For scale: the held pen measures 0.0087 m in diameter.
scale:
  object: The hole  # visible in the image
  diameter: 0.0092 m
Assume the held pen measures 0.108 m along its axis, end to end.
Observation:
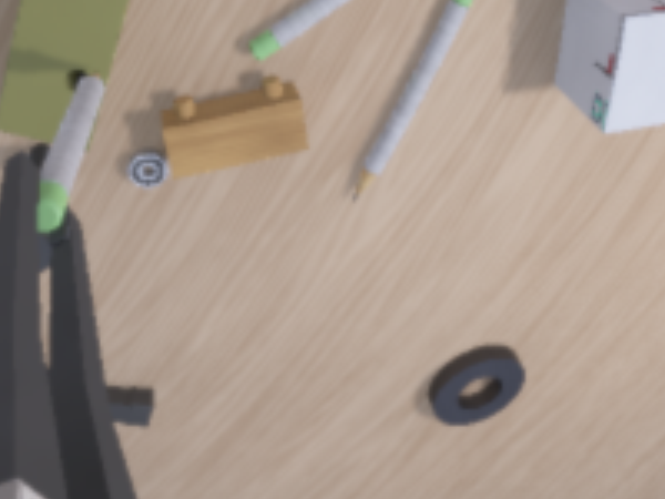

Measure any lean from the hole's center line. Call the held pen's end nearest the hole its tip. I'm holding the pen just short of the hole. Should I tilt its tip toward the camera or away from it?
Toward the camera.
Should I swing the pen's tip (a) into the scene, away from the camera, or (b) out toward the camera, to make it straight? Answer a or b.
b
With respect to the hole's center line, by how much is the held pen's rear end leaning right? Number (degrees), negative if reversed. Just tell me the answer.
-5
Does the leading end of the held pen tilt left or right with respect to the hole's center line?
Right
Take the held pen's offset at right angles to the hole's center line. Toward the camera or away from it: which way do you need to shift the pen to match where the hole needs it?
Away
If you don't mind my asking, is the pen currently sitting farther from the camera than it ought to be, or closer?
closer
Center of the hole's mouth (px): [77, 80]
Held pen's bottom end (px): [97, 72]
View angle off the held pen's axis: 19 degrees
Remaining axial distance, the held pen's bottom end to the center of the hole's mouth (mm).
Hard to tell from this far: about 0 to 16 mm. A closer look would help.
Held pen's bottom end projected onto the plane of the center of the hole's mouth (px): [97, 68]
